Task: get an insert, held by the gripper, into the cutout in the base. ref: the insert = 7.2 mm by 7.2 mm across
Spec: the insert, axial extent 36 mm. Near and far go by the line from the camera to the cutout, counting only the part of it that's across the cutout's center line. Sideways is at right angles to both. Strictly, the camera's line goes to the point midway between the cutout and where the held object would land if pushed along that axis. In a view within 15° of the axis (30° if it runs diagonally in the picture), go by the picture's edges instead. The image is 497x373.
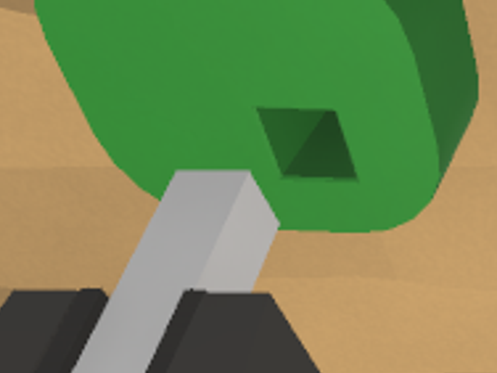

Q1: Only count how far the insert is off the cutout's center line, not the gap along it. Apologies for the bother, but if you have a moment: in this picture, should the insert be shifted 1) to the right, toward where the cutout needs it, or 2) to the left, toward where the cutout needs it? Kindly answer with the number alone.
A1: 1
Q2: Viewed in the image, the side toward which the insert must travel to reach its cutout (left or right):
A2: Right
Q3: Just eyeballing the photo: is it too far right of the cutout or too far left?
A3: It's too far left.
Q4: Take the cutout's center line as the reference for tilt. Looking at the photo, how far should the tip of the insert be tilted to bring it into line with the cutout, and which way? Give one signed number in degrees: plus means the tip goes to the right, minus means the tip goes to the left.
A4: 7°
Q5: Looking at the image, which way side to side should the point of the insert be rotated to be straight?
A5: Right
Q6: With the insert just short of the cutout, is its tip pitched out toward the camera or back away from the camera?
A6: Out toward the camera
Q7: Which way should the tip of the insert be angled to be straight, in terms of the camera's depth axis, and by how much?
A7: Away from the camera, 6°
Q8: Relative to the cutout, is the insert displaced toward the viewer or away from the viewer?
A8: Away from the viewer
